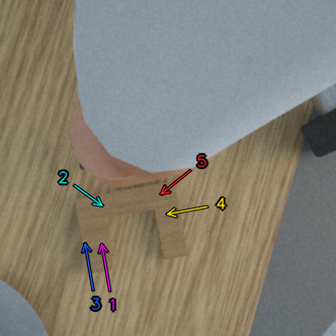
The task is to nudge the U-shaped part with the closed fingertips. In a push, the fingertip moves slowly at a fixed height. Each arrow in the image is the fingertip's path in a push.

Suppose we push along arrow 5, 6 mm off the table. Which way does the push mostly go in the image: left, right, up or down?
left

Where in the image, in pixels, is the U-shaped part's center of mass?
(130, 220)

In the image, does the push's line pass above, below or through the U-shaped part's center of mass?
Through it

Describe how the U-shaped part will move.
It slides along with almost no turn.
